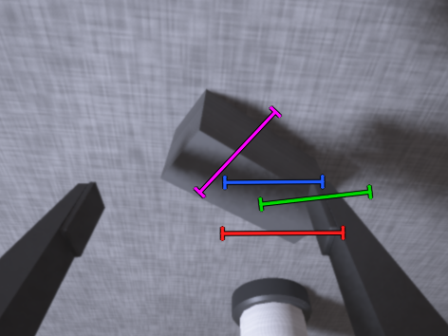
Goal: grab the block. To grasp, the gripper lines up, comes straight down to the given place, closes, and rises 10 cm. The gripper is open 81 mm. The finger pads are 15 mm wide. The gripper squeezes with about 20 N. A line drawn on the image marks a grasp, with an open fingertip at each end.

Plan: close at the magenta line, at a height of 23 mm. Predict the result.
It's held firmly, and lifts cleanly.
